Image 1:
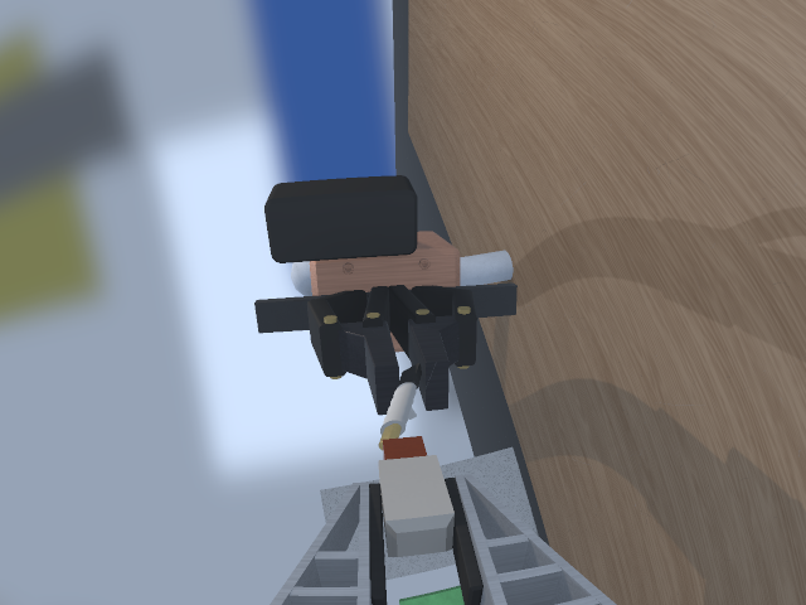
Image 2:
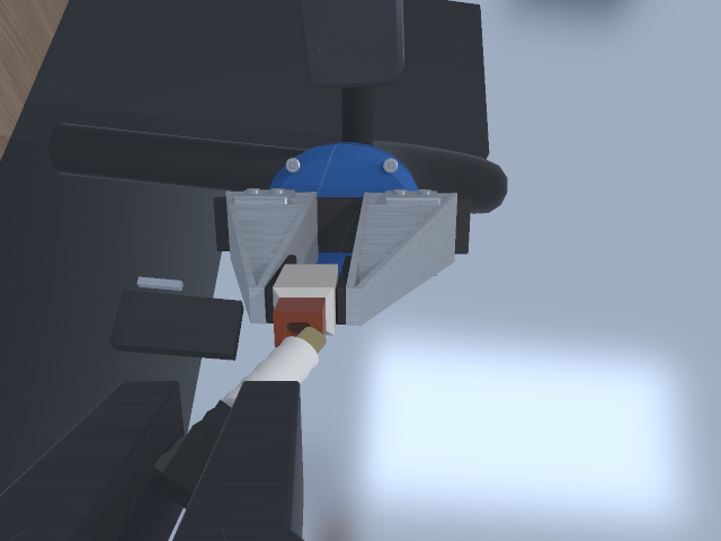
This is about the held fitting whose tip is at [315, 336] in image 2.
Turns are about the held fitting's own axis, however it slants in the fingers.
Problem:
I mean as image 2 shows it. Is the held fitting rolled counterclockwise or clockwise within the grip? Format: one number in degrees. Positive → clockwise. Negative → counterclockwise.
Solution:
31.1
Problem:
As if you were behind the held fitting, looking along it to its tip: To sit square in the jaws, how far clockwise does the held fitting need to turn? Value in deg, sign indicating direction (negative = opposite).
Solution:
-31.1
